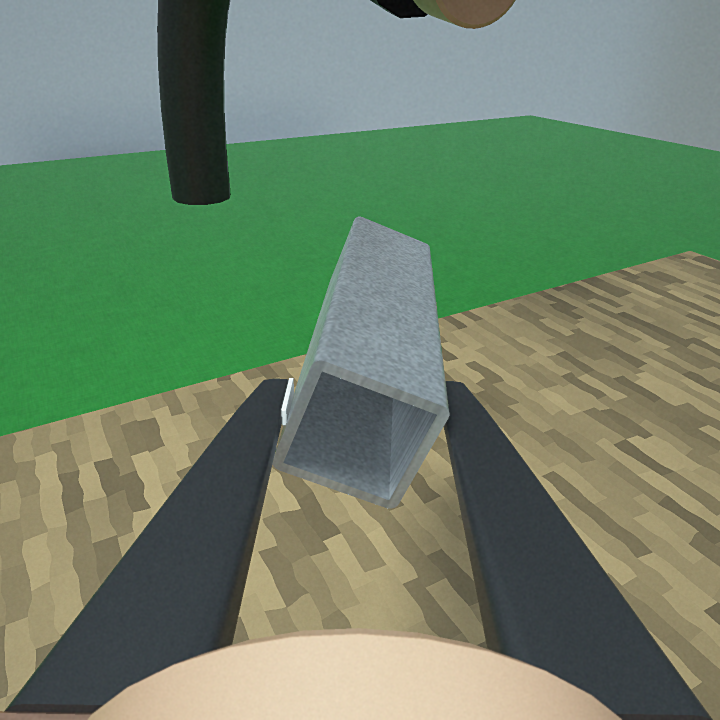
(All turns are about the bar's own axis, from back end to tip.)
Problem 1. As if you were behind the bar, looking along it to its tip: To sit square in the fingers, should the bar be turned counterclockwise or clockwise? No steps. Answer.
counterclockwise

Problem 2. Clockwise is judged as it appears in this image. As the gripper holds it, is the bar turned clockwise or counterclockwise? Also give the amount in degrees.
21 degrees clockwise

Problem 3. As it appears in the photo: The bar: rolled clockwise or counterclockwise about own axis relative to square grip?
clockwise
